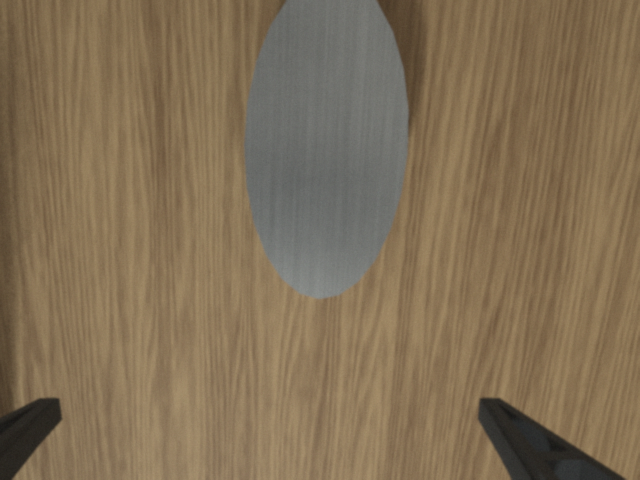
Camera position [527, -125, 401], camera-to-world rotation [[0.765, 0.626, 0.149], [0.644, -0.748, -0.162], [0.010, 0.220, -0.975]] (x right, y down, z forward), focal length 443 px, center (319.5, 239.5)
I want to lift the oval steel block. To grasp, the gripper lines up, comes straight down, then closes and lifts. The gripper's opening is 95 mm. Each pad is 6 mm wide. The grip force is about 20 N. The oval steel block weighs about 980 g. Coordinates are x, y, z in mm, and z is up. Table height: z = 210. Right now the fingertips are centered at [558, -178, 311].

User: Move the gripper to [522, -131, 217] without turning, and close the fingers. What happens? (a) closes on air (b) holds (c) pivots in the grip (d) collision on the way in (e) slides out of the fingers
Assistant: b

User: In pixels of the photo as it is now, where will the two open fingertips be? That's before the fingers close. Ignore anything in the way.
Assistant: [179, 141] and [412, 142]

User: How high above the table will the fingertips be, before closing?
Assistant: 7 mm
